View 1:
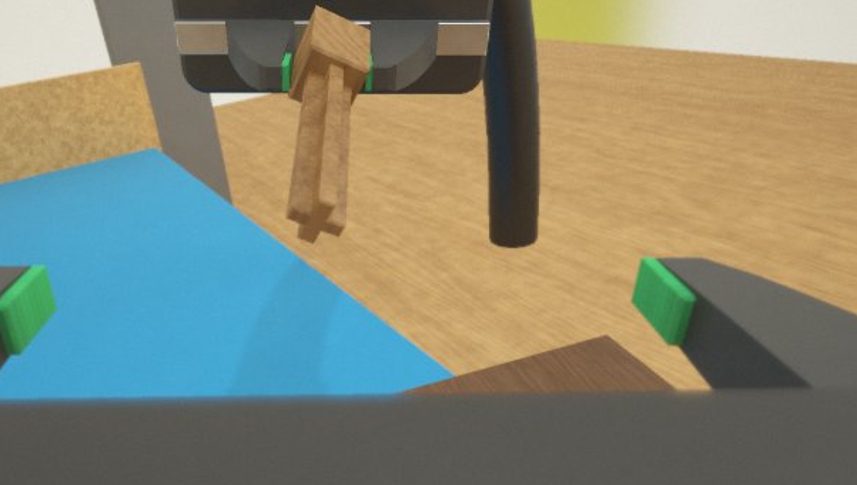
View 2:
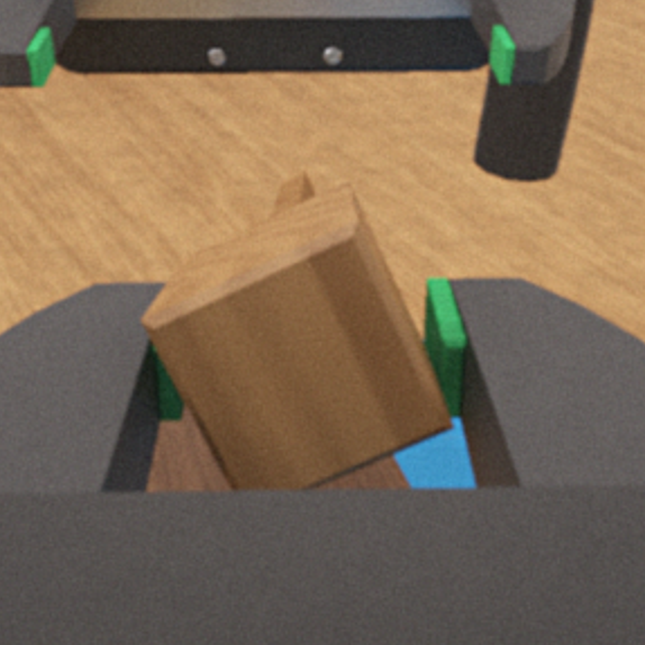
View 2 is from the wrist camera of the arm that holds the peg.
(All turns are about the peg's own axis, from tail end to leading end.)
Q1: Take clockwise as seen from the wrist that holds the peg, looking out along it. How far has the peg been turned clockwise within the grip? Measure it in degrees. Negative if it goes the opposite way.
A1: -25
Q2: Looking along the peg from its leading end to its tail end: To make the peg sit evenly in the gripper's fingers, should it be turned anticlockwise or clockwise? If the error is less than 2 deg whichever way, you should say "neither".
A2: anticlockwise
